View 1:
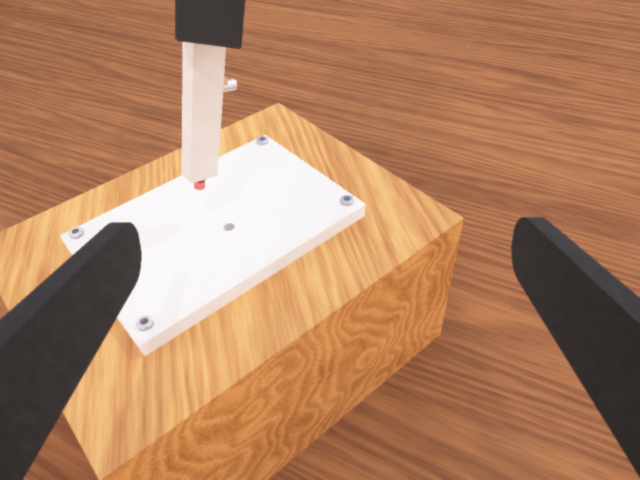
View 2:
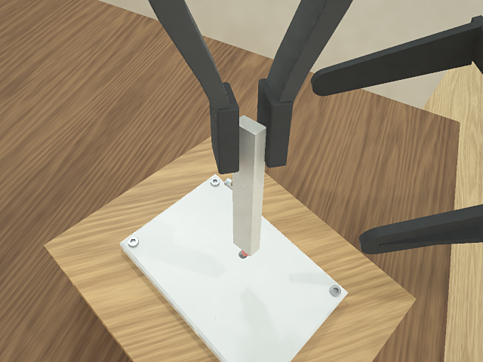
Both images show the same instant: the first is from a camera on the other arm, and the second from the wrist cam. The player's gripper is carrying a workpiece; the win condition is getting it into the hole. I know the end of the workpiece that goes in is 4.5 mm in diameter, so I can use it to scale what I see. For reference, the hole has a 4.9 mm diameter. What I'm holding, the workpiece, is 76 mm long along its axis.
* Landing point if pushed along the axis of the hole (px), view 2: [241, 268]
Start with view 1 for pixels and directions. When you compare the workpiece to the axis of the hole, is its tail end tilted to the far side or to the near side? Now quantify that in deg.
0.4° to the far side
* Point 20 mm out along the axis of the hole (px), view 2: [247, 238]
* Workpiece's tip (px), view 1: [199, 187]
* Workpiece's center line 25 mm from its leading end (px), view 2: [246, 219]
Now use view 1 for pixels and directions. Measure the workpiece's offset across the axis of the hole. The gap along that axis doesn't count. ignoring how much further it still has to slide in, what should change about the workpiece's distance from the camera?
make it closer
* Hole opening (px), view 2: [242, 254]
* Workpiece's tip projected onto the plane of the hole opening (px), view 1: [209, 225]
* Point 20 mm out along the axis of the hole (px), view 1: [220, 189]
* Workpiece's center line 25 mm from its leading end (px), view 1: [201, 129]
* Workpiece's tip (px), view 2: [246, 252]
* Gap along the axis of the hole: 0.0202 m
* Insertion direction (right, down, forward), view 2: [-0.10, 0.58, 0.81]
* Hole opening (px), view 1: [228, 227]
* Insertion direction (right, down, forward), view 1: [0.04, 0.71, 0.71]
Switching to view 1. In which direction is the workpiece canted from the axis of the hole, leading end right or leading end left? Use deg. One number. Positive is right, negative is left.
-13.4
